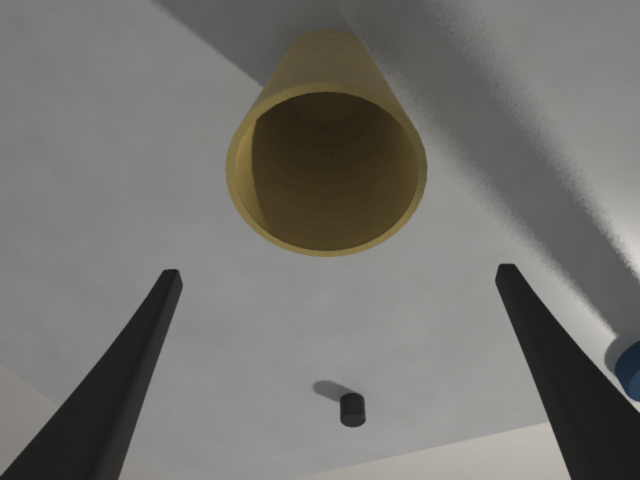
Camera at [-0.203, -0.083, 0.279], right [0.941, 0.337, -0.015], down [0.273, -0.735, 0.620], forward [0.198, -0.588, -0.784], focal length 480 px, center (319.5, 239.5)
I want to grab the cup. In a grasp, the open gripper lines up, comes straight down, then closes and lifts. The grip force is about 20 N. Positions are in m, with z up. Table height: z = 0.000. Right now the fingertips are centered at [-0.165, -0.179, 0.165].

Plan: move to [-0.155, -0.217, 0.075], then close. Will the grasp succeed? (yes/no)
no
